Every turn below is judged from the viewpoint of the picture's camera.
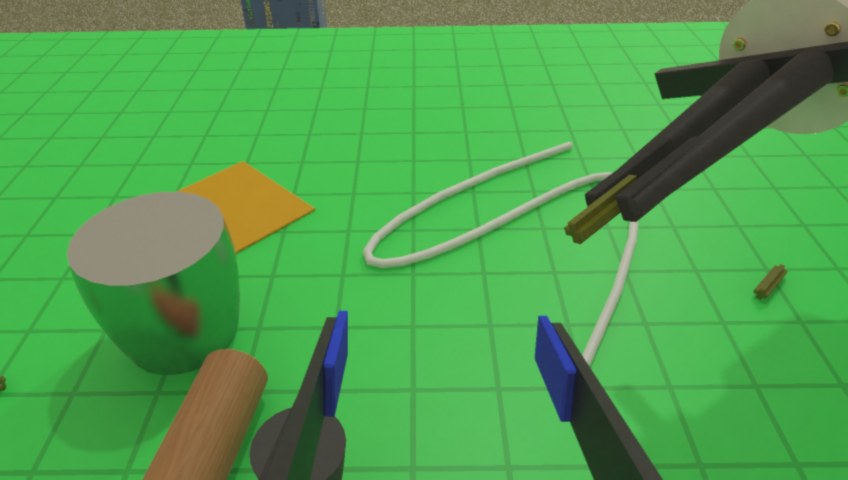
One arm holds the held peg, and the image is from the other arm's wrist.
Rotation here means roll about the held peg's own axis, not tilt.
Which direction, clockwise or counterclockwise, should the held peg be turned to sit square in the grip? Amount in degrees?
6 deg counterclockwise

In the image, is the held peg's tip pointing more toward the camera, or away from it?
Toward
